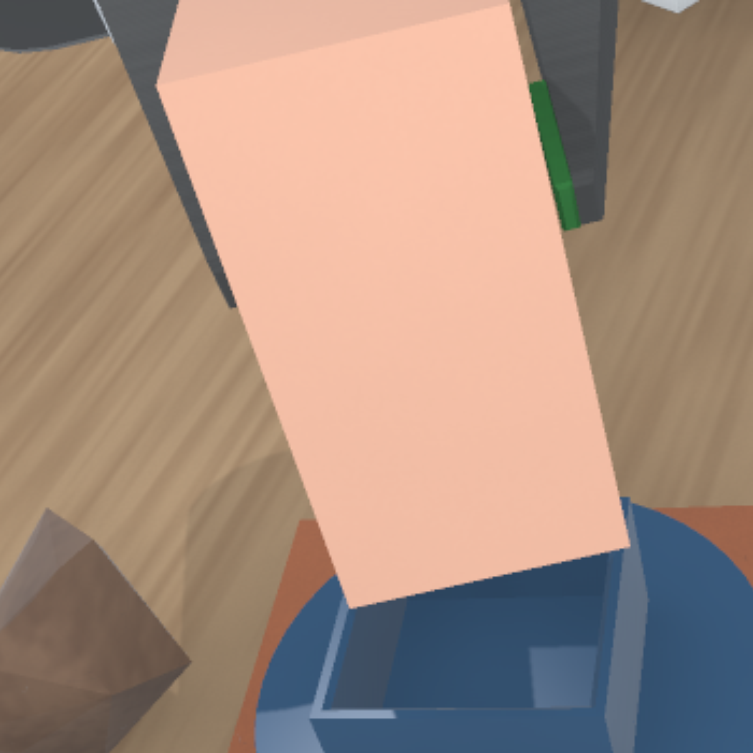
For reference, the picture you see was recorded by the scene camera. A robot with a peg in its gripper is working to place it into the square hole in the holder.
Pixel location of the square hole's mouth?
(476, 602)
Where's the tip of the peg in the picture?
(481, 494)
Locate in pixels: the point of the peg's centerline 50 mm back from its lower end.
(385, 162)
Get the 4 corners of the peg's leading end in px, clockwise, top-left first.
(351, 448), (596, 393), (630, 546), (349, 608)
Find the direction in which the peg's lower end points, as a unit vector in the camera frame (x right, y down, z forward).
[0.19, 0.78, 0.60]
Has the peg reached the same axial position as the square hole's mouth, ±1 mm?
No
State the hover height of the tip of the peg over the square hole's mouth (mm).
22 mm
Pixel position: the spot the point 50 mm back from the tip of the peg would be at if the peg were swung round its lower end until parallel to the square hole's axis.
(397, 187)
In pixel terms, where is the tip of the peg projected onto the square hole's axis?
(445, 495)
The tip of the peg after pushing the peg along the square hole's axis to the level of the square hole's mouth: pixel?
(510, 601)
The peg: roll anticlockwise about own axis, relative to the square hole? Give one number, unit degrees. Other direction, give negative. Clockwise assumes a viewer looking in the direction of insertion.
14
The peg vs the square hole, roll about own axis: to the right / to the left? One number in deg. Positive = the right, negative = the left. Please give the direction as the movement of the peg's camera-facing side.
14
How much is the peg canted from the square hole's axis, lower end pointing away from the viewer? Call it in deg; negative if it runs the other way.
-8
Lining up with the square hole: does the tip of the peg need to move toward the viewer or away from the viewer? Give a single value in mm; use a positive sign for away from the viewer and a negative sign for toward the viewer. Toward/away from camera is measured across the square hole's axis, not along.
2
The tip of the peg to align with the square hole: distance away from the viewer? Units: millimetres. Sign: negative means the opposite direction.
2
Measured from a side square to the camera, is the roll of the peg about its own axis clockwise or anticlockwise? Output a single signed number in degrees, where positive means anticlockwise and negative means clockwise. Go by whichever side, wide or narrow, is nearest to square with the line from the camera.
-6
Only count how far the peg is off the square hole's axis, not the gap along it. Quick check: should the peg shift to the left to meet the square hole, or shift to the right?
It should shift to the left.
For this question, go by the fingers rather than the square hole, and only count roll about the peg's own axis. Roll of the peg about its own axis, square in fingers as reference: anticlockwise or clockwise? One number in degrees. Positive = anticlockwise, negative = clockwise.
-1
